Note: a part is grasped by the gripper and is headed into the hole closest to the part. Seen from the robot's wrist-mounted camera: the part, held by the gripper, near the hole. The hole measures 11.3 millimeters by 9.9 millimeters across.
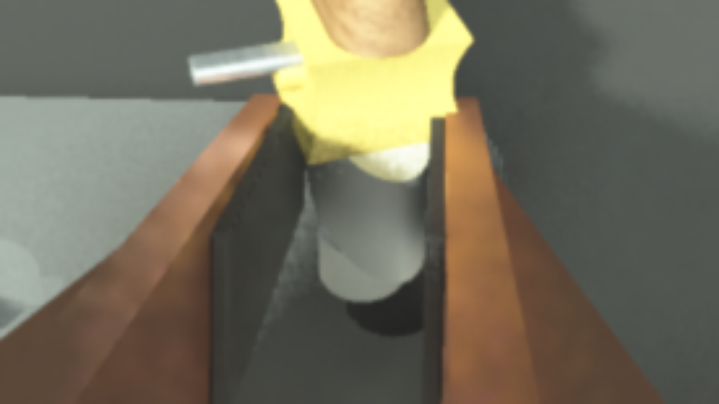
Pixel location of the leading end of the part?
[363, 271]
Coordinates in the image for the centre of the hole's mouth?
[394, 297]
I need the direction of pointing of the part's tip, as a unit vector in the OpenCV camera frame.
[-0.05, 0.87, 0.49]
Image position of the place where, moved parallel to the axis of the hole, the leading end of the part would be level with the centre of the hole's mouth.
[363, 311]
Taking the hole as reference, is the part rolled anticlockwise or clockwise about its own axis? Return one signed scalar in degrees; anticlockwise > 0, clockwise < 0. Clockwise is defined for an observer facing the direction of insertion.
20
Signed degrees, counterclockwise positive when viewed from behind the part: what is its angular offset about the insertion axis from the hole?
+20
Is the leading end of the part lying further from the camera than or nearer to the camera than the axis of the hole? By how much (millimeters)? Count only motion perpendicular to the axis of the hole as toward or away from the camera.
Nearer, 1.8 mm
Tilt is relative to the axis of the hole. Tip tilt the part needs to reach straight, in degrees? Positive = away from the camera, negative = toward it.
+3°
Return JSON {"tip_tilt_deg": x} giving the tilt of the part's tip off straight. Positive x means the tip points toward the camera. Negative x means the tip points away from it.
{"tip_tilt_deg": 3}
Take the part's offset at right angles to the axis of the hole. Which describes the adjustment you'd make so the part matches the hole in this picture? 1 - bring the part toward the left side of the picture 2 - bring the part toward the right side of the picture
2
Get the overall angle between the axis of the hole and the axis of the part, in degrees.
3 degrees
